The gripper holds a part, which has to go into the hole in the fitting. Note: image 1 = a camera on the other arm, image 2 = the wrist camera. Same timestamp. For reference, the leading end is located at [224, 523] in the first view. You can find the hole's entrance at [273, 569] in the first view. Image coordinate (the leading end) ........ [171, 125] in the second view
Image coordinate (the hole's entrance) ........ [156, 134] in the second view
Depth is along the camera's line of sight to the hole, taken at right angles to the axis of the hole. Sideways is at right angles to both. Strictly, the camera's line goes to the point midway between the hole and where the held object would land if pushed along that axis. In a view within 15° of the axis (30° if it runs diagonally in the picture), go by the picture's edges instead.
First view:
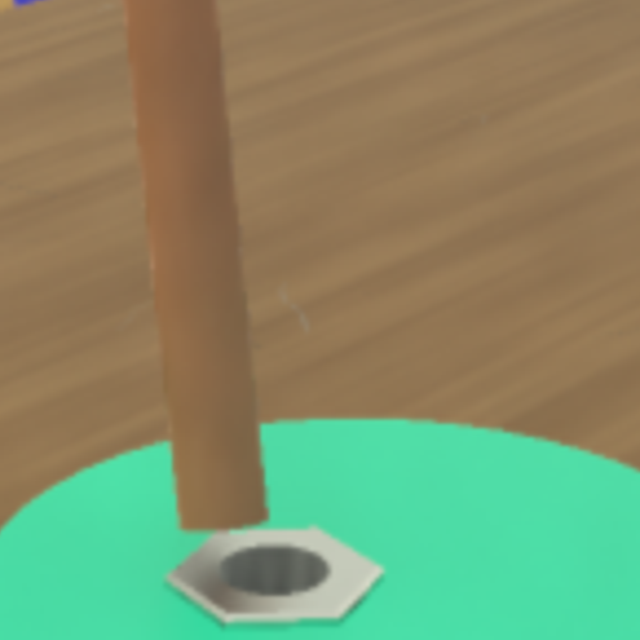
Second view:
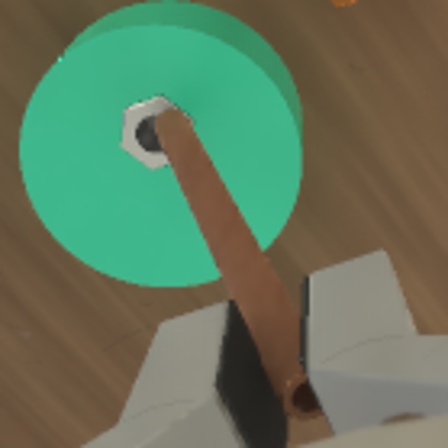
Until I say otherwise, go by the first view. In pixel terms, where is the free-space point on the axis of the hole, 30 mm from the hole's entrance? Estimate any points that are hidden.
[274, 194]
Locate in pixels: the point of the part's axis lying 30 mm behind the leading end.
[183, 134]
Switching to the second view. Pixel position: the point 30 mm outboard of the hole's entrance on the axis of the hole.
[131, 196]
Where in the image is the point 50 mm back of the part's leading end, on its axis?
[223, 227]
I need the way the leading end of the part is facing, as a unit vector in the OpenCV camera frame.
[-0.28, -0.48, 0.83]
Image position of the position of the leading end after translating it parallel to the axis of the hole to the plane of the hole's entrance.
[173, 120]
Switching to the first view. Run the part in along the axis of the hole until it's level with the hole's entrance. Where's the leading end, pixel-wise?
[224, 553]
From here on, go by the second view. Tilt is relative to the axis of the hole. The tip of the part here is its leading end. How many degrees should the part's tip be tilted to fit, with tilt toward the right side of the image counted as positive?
15°
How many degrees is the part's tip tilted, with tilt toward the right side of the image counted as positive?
-15°
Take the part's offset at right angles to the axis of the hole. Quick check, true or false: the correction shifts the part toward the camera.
False
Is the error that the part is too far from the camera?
No
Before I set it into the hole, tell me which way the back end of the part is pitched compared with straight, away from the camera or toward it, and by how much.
Toward the camera by 8°
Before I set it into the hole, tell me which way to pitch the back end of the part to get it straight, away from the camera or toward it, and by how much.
Away from the camera by 8°
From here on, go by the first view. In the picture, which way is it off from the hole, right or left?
left
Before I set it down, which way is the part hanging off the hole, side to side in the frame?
Left
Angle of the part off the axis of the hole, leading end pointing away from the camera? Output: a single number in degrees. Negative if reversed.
-16
